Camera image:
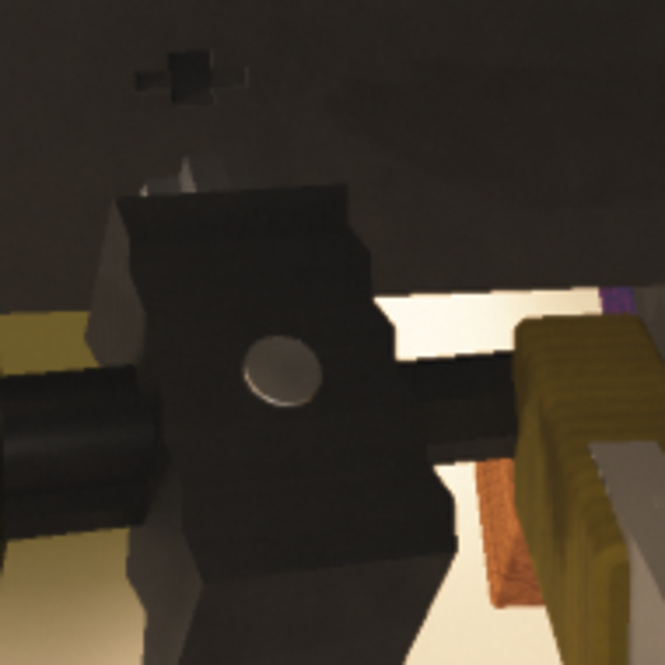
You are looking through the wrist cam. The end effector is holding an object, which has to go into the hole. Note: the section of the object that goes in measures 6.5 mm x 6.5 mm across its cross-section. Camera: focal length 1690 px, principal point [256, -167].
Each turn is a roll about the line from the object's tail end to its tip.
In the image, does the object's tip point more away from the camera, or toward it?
away
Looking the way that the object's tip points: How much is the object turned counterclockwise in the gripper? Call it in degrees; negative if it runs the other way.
-12.4
